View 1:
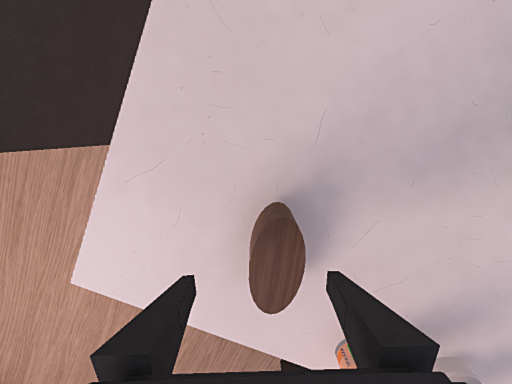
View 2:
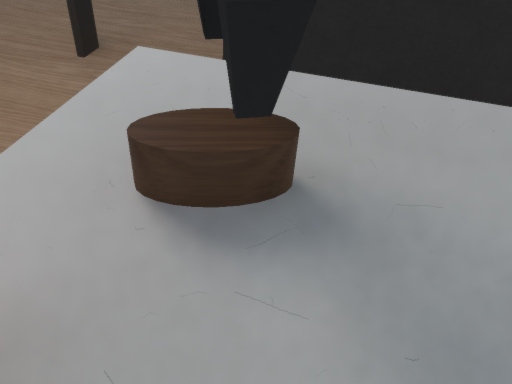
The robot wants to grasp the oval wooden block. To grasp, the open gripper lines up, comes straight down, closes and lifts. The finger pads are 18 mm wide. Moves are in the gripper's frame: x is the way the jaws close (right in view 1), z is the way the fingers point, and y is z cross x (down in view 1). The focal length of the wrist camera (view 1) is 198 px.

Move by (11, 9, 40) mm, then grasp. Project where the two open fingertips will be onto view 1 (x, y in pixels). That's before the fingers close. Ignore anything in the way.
(220, 261) and (323, 258)

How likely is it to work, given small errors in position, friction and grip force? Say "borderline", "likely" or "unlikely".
likely

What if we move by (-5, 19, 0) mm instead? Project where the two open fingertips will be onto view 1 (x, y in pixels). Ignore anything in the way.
(191, 305) and (318, 301)

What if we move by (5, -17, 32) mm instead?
(208, 242) and (320, 239)

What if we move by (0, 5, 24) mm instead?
(203, 268) and (316, 265)
